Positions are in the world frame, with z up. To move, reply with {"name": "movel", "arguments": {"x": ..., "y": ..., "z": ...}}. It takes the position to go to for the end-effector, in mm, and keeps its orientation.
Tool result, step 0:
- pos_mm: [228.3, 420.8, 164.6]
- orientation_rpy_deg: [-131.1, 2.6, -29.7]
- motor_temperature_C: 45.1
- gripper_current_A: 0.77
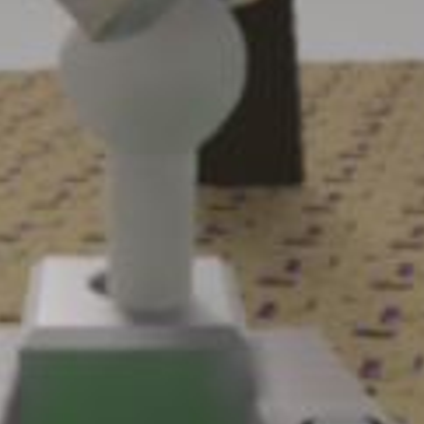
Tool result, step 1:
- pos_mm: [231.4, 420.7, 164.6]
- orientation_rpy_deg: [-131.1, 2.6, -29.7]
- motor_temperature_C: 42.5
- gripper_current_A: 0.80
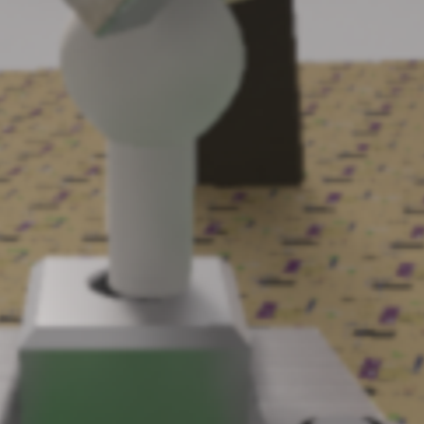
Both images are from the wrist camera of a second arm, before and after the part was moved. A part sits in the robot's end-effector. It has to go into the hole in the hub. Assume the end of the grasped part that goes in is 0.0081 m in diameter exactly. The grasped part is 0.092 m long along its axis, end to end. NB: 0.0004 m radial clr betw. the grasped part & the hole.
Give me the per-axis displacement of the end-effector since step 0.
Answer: [3.1, -0.1, 0.0]
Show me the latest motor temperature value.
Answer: 42.5 C
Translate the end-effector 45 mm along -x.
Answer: {"name": "movel", "arguments": {"x": 186.4, "y": 420.7, "z": 164.6}}
